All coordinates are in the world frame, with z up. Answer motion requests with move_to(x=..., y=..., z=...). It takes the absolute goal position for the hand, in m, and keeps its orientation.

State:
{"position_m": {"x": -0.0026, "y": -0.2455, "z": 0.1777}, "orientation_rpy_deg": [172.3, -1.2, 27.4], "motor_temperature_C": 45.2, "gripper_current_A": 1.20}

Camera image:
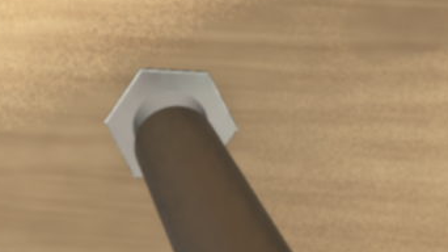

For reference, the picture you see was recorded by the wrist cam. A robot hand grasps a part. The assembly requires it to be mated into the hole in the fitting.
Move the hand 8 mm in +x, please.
move_to(x=0.0054, y=-0.2455, z=0.1777)
